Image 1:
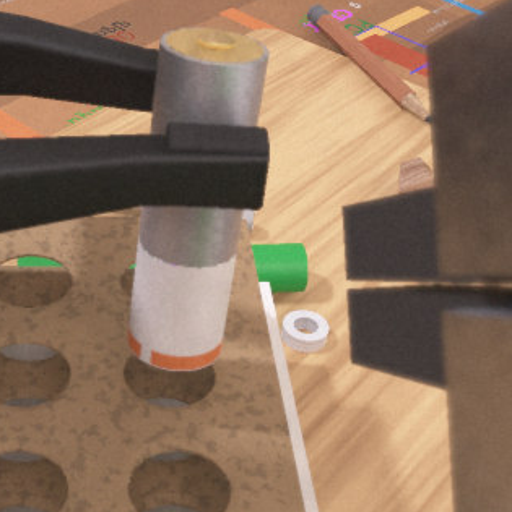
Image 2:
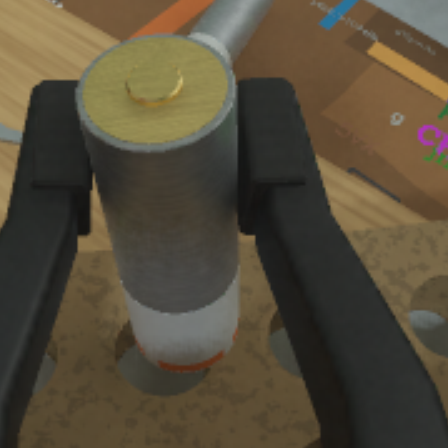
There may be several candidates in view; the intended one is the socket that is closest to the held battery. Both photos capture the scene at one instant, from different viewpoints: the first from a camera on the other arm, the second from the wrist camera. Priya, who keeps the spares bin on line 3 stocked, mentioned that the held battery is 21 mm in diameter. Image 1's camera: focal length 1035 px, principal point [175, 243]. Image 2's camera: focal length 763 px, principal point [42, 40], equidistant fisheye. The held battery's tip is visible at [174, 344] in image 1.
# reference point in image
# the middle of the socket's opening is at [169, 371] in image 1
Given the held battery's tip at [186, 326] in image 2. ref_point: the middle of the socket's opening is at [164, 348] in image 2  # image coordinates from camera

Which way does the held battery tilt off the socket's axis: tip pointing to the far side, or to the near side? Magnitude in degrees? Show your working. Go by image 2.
Tip at [186, 326]
50 mm back along its center line: [167, 179]
If it were straight, that would be at [215, 188]
The difference has a component of 3.3 px to the far side
At about 5.56 px/mm, that's 3.3 / 5.56 = 0.6 mm
Its top leans asin(0.6 / 50) = 1° that way, so its tip points to the near side
Answer: Near side, 1 degree
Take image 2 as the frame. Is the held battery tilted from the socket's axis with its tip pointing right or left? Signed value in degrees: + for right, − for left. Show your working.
Tip at [186, 326]
50 mm back along its center line: [167, 179]
If it were straight, that would be at [215, 188]
The difference has a component of 48.3 px left
At about 6.74 px/mm, that's 48.3 / 6.74 = 7.2 mm
Its top leans asin(7.2 / 50) = 8° that way, so its tip points right
Answer: 8
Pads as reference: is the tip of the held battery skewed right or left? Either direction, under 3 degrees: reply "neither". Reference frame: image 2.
Right
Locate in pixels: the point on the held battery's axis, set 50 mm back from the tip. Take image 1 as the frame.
[201, 140]
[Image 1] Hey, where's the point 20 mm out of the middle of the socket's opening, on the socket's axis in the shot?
[176, 306]
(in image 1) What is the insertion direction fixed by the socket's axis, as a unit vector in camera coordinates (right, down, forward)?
[-0.07, 0.79, 0.60]
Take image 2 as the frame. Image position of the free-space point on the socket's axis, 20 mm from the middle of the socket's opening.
[171, 309]
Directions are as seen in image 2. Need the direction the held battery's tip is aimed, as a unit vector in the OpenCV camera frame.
[0.20, 0.73, 0.65]
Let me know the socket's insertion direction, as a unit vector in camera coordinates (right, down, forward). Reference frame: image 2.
[0.07, 0.71, 0.70]
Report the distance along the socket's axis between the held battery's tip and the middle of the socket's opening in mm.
11.8 mm
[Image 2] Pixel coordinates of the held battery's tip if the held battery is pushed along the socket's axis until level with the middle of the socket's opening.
[181, 347]
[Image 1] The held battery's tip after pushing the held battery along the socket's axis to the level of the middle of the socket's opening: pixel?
[170, 381]
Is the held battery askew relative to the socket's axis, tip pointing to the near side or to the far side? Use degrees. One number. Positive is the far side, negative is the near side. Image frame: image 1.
-8
